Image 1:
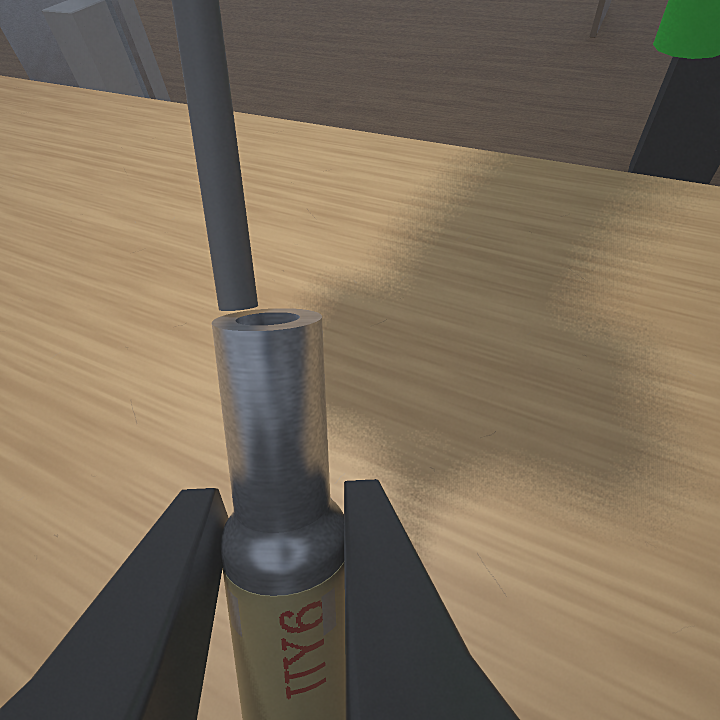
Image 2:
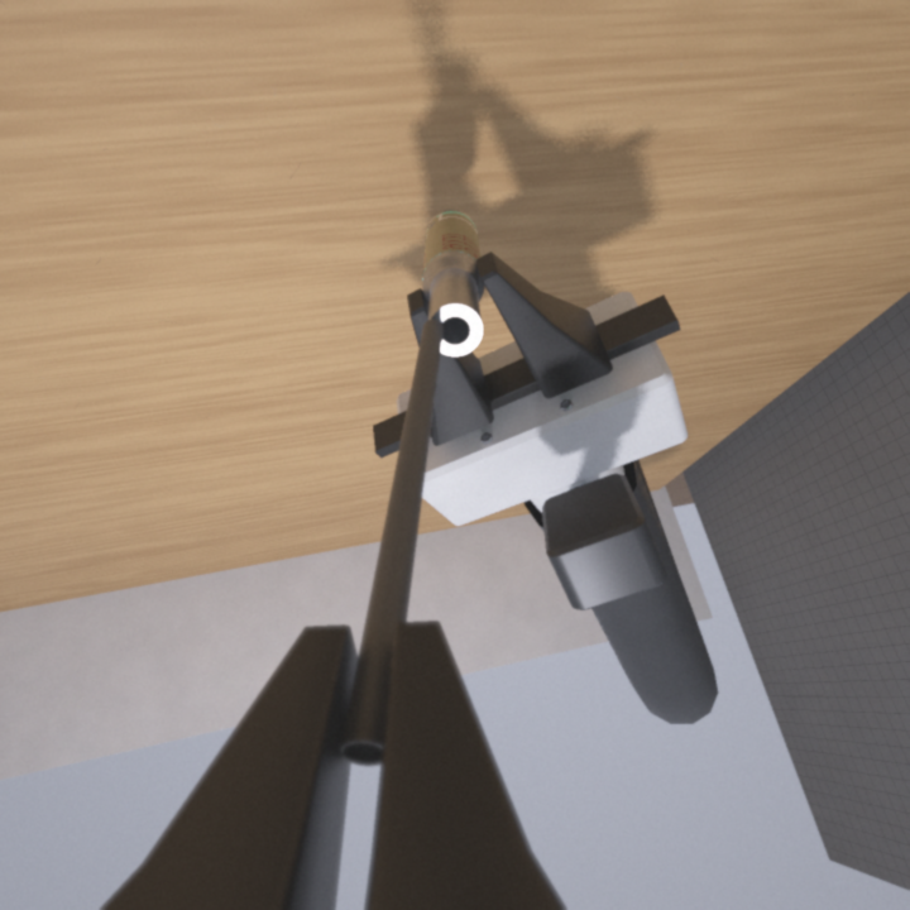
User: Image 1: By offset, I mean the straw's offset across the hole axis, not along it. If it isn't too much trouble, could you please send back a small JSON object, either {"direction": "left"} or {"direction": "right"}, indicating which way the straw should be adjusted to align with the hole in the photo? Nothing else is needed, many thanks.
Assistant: {"direction": "right"}
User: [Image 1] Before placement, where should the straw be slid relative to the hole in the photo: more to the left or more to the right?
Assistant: It should be slid more to the right.
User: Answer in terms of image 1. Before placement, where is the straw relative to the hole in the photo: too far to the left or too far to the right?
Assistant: It's too far to the left.
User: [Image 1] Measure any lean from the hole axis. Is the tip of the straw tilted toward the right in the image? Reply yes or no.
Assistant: yes
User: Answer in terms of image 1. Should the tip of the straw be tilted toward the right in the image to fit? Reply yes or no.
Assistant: no
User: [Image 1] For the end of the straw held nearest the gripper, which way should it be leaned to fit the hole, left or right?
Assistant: right
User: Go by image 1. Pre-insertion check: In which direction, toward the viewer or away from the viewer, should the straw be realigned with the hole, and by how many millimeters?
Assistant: Toward the viewer, 4.9 mm
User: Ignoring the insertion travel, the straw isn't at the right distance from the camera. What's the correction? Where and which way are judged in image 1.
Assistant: Bring it closer to the camera.
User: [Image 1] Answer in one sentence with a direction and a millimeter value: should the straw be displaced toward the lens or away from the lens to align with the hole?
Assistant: It should be displaced 4.9 mm toward the lens.
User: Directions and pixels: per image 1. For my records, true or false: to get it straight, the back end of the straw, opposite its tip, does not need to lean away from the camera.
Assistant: True
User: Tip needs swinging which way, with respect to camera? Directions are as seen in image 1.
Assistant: Away from the camera.
